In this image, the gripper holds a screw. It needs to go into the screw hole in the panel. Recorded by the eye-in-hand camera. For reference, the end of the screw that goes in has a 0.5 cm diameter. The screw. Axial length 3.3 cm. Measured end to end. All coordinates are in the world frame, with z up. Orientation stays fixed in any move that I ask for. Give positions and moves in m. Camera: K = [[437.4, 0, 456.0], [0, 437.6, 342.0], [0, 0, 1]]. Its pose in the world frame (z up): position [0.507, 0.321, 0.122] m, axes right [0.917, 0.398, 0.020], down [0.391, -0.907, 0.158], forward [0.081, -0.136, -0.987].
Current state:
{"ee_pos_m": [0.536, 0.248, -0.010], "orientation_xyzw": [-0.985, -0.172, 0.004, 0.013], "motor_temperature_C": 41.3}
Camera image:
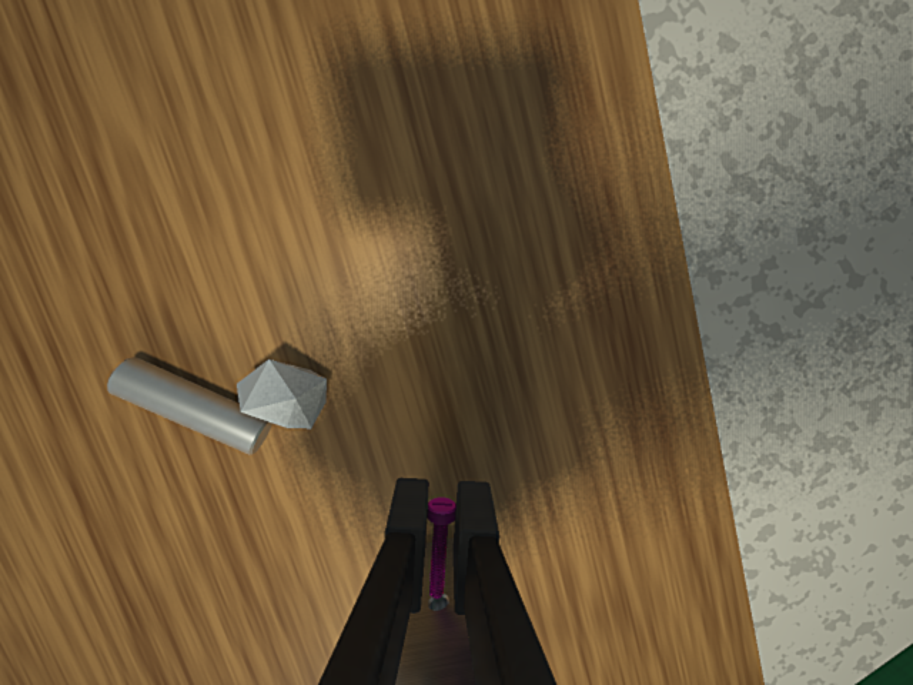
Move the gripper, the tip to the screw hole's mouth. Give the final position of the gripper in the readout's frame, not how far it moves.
[0.538, 0.245, -0.010]
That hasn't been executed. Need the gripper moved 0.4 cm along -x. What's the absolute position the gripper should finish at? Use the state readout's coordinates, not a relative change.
[0.532, 0.248, -0.010]
